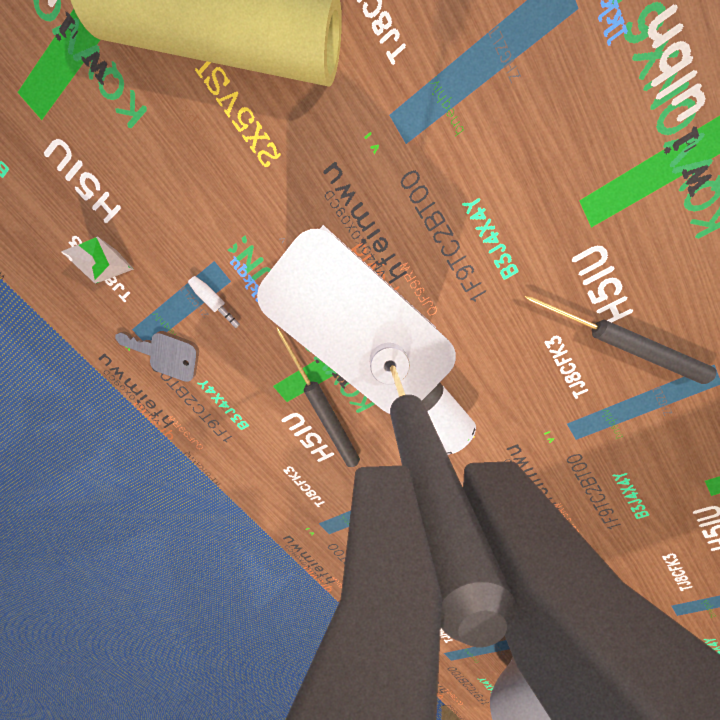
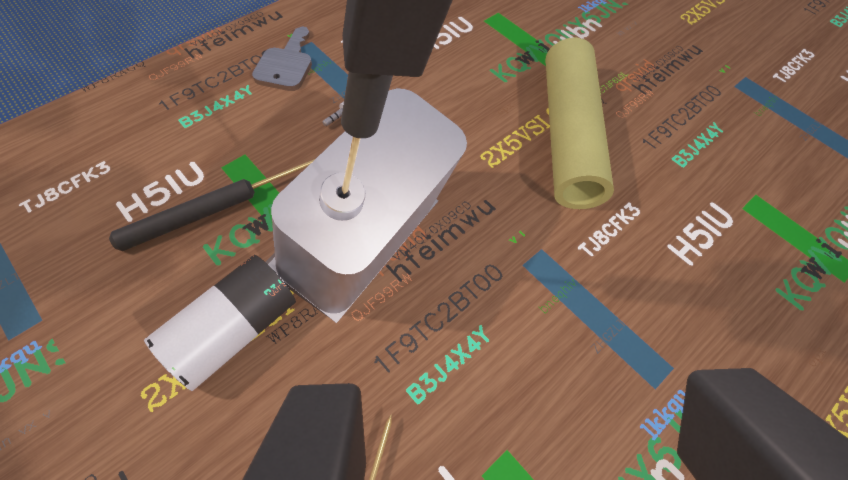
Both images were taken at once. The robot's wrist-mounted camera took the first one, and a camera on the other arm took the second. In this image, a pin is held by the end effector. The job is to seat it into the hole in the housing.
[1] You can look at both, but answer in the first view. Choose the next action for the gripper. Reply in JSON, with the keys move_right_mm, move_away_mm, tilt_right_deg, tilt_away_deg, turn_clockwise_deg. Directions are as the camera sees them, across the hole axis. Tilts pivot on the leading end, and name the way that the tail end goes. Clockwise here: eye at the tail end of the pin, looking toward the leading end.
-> {"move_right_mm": -0.7, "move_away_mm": 0.0, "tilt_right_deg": 0, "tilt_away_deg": 0, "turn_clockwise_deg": 0}
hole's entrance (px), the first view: [390, 366]
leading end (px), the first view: [392, 365]
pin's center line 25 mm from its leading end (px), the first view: [400, 390]
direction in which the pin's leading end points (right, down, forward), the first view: [-0.02, -0.29, 0.96]
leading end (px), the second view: [344, 193]
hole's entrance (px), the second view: [343, 191]
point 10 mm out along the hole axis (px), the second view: [346, 177]
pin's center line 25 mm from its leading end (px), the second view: [352, 154]
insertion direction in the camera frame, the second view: [-0.24, 0.37, 0.90]
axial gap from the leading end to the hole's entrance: 0.2 mm
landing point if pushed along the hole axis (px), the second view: [344, 193]
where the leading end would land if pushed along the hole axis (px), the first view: [392, 365]
